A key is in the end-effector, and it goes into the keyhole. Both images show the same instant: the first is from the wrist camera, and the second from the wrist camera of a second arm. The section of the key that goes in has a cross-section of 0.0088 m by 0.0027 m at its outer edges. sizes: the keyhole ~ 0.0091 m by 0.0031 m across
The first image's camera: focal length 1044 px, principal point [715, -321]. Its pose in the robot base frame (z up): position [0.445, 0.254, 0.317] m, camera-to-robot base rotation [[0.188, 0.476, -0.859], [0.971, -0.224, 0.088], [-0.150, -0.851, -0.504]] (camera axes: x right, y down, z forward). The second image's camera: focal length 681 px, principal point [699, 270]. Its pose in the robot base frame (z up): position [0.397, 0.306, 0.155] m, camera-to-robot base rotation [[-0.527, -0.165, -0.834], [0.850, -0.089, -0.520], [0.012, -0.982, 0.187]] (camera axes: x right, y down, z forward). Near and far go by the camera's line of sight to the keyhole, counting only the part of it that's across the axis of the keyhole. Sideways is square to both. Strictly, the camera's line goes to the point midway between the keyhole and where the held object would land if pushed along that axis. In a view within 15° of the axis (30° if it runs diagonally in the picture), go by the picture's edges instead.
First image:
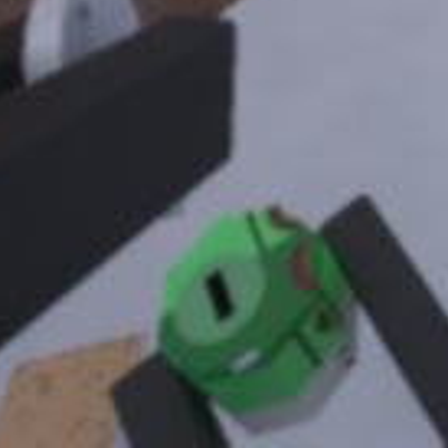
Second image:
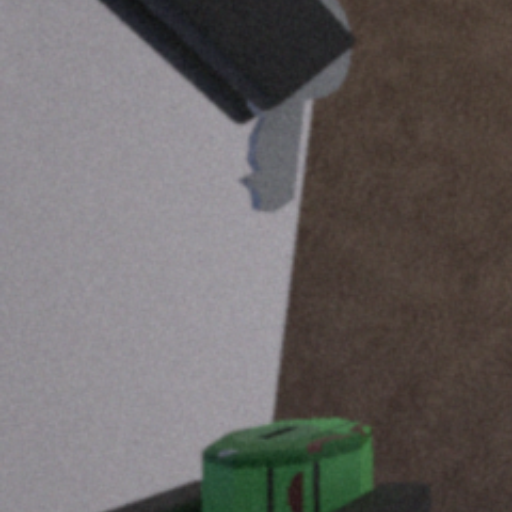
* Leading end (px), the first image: [175, 209]
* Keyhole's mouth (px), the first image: [219, 295]
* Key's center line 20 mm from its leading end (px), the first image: [127, 125]
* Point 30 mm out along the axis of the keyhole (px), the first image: [158, 218]
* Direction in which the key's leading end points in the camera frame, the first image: [0.04, 0.84, 0.55]
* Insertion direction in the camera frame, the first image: [0.02, 0.77, 0.64]
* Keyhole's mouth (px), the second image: [278, 433]
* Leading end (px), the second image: [263, 210]
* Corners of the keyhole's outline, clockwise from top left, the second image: [253, 438], [287, 427], [301, 427], [268, 439]
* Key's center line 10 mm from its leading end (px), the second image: [270, 157]
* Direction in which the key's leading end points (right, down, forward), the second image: [-0.06, 0.99, -0.08]
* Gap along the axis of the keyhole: 43 mm
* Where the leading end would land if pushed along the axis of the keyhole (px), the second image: [265, 446]
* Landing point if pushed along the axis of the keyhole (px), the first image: [263, 323]
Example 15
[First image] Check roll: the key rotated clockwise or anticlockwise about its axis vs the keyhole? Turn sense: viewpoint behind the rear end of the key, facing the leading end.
Clockwise
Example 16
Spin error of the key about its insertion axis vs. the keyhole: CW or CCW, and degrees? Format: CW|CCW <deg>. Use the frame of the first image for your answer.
CW 21
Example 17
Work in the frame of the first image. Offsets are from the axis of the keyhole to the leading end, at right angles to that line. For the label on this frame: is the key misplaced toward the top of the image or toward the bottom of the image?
Bottom
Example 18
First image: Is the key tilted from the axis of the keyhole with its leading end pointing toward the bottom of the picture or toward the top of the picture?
Down
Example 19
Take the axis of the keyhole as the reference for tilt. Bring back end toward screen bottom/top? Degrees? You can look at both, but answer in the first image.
Toward screen bottom, 6°
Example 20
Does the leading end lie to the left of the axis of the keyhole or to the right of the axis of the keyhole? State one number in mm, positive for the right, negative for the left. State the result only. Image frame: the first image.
9
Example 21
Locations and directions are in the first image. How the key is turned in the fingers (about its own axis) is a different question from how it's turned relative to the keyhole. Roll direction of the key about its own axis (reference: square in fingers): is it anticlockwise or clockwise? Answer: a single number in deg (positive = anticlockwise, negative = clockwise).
17
